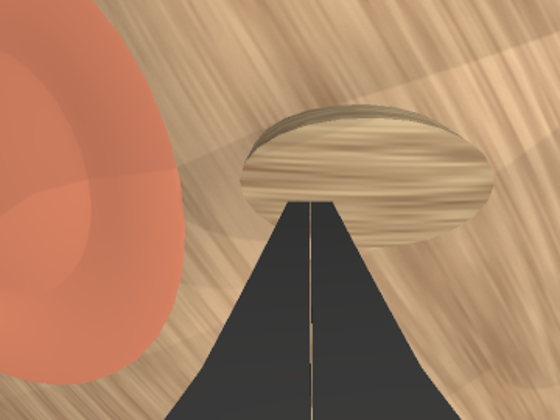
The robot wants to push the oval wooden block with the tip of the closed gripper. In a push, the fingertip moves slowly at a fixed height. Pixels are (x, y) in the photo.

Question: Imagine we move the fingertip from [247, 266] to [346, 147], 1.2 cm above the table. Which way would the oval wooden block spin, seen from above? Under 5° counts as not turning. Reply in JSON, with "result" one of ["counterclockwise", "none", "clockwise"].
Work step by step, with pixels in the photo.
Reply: In the photo, it goes mostly up.
The center of mass is at [366, 172].
The push's line passes left of the center of mass.
Pushing up, left of the center of mass, turns it clockwise.
Answer: {"result": "clockwise"}
